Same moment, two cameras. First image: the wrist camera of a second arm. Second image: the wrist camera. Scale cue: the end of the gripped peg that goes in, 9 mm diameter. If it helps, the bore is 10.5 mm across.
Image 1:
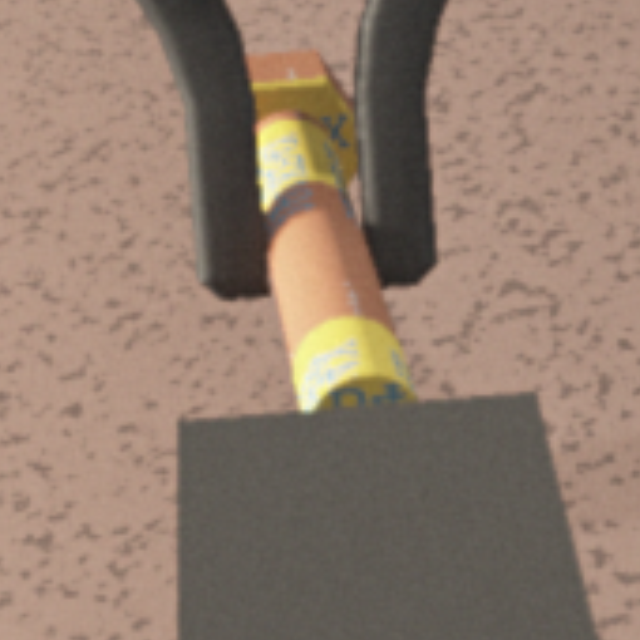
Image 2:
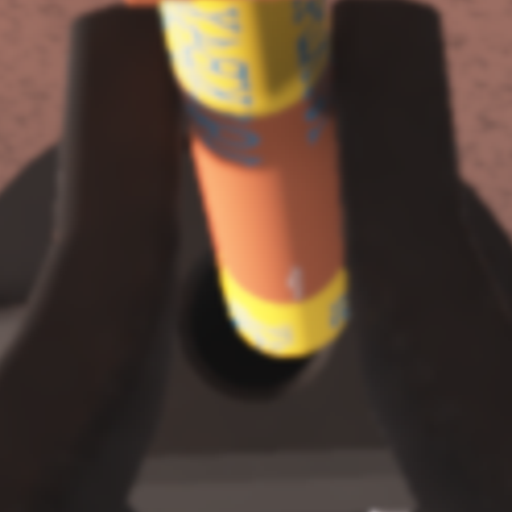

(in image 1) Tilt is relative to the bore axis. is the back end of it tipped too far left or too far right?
left

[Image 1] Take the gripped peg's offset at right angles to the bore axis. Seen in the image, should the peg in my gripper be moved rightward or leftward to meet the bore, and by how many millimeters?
Leftward, 2.6 mm

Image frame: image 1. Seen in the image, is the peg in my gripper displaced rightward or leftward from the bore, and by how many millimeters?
Rightward, 2.6 mm

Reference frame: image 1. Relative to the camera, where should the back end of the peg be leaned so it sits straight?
Toward the camera
